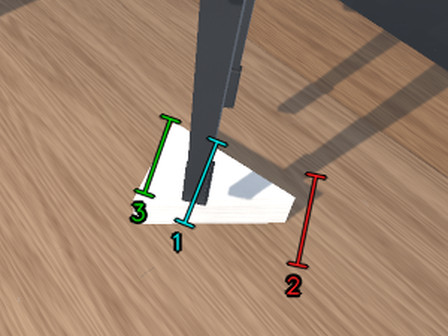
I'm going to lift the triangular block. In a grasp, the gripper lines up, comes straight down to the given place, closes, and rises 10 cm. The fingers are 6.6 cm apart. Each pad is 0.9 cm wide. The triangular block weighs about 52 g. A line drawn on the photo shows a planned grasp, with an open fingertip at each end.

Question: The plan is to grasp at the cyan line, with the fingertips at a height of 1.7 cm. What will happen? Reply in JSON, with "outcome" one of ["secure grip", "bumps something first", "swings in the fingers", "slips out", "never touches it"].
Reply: {"outcome": "secure grip"}
